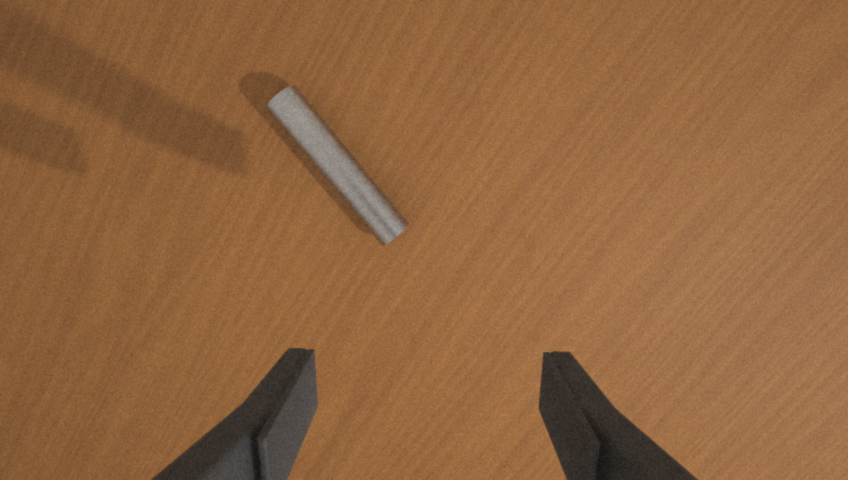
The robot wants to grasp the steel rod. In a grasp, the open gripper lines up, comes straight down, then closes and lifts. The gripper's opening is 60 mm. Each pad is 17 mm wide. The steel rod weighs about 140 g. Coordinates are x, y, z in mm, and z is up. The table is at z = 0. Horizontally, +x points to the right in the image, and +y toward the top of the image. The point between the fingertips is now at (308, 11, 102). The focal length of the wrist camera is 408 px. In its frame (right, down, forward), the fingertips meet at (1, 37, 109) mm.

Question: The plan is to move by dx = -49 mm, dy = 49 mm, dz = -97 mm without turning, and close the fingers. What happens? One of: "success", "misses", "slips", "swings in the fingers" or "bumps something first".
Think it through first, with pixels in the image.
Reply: Open fingertips: (263, 166) and (389, 167)
Their height above the table: 5 mm
Way in: clear.
The fingers overlap it by 12 mm from their tips.
Width at the pads: 30 mm
Once gripped, the pads press on it head-on.
Weight: about 140 g
Center of mass: (340, 168), 1 mm horizontally from the middle of where it's gripped
The pads can hold that.
Answer: success
